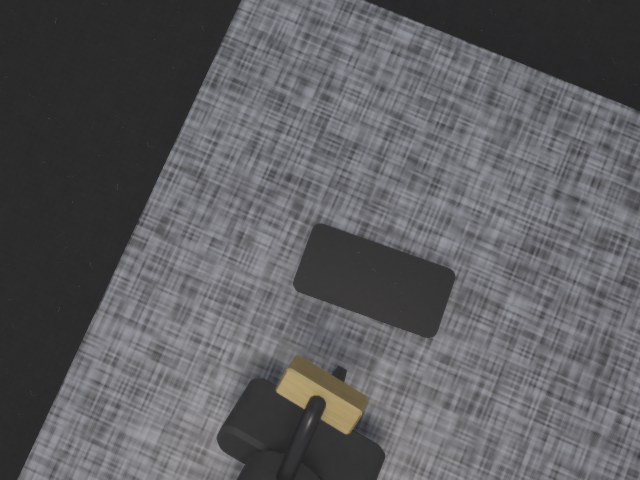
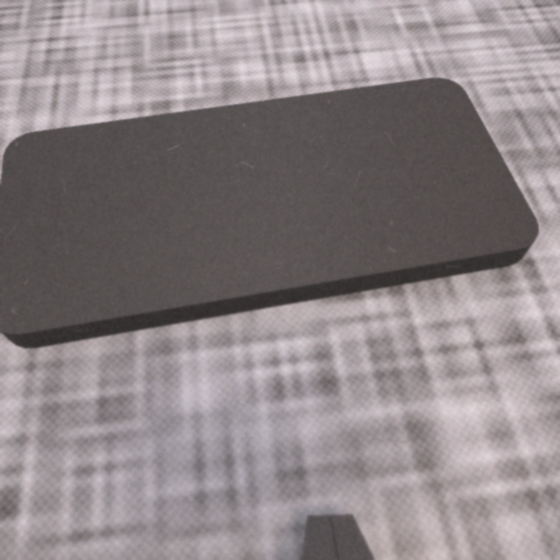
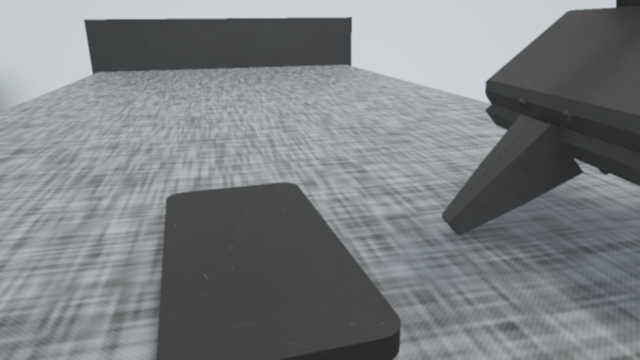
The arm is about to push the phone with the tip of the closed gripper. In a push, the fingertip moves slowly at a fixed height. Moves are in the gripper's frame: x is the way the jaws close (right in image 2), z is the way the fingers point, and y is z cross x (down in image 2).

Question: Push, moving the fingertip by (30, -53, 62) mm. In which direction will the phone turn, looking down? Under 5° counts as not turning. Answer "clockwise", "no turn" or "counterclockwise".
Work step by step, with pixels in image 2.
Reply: The push goes from (329, 529) to (413, 210).
In image 2, it goes mostly up.
The center of mass is at (259, 195).
The push's line passes right of the center of mass.
Pushing up, right of the center of mass, turns it counterclockwise.
Answer: counterclockwise

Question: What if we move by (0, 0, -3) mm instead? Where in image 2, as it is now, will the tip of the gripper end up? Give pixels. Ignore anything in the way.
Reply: (330, 540)
